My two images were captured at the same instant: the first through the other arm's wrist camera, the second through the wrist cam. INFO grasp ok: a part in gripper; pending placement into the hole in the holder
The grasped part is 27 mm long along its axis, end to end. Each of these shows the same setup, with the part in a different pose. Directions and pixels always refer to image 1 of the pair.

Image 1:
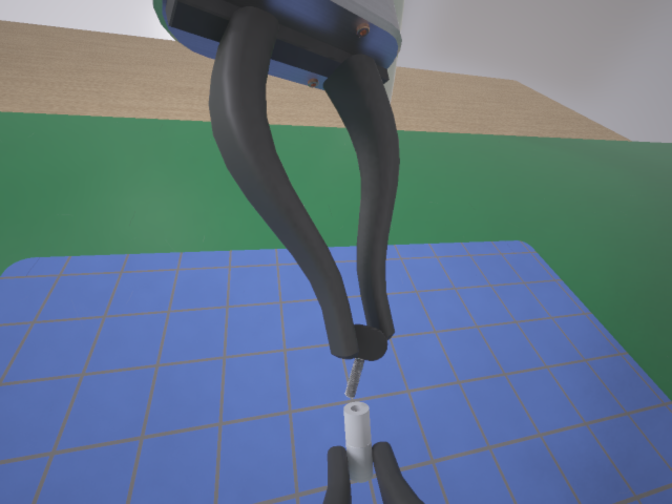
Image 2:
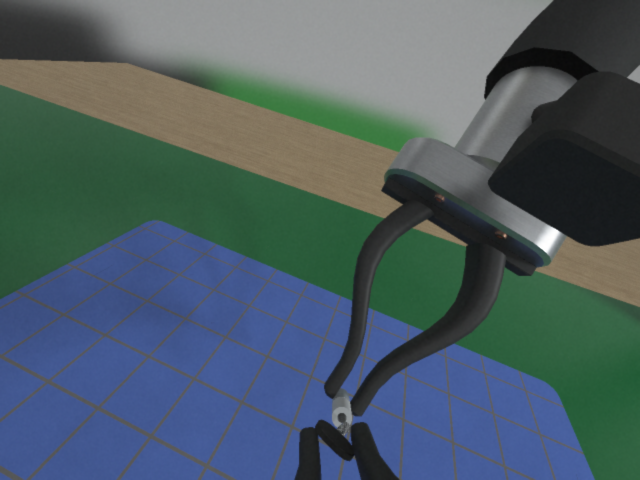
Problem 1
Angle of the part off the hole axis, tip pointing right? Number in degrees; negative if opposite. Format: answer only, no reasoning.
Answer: -19.2
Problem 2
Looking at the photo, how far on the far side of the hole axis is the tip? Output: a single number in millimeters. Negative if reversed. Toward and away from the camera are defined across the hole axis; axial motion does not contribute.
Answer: 0.3
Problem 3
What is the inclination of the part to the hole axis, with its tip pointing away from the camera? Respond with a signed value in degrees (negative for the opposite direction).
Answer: 1.5
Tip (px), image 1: [349, 395]

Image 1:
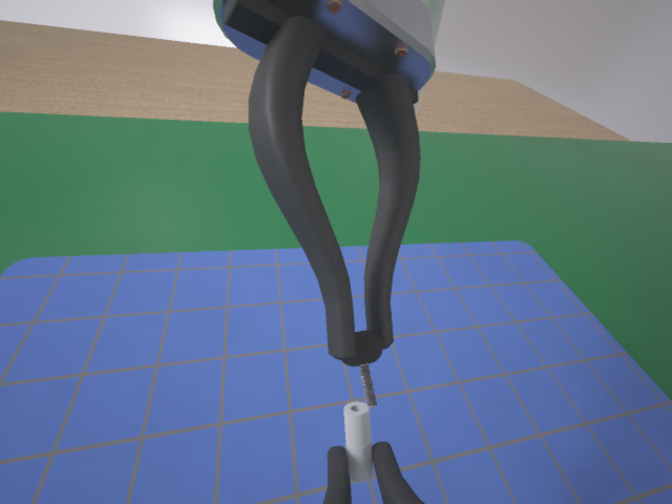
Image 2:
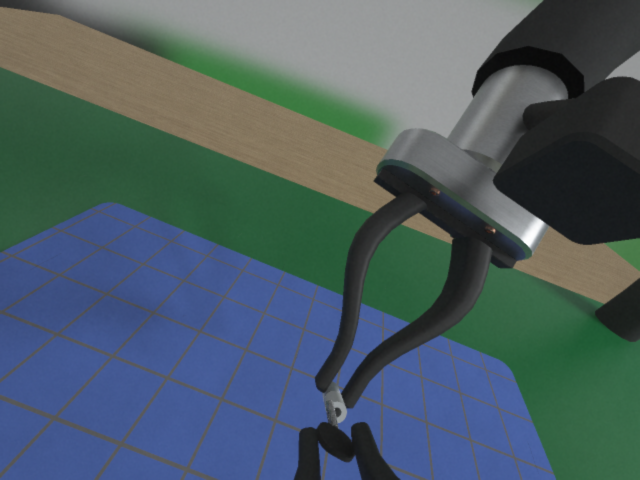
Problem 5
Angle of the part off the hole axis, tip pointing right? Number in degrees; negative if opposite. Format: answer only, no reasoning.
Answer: 8.3
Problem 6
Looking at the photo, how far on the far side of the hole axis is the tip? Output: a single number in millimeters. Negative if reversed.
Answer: -1.4
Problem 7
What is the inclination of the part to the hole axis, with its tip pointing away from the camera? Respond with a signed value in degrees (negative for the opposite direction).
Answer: -10.2
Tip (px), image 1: [372, 405]

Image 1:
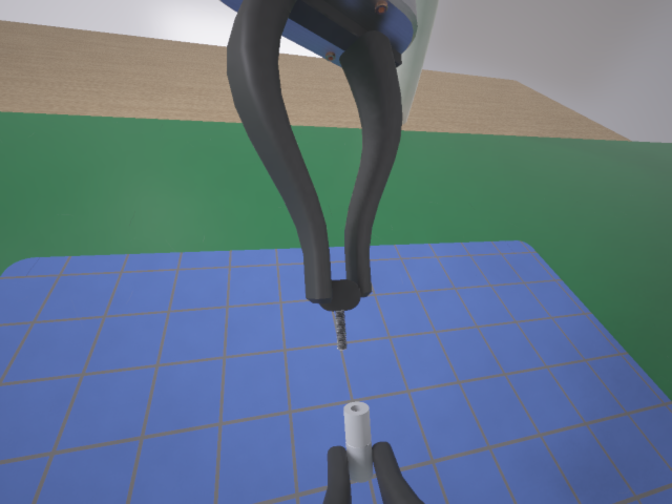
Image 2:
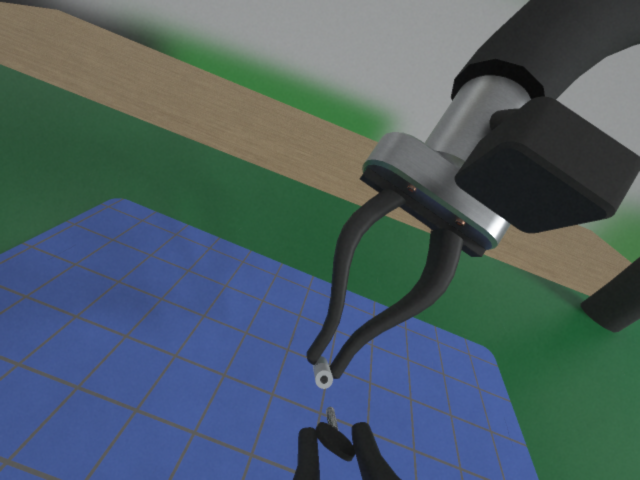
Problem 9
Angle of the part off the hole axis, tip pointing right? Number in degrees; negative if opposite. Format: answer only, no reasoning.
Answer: -0.3
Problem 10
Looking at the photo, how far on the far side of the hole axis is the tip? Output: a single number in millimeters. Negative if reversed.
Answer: 4.1
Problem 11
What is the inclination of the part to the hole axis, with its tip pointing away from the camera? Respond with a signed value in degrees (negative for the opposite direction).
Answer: -2.4
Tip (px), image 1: [342, 348]
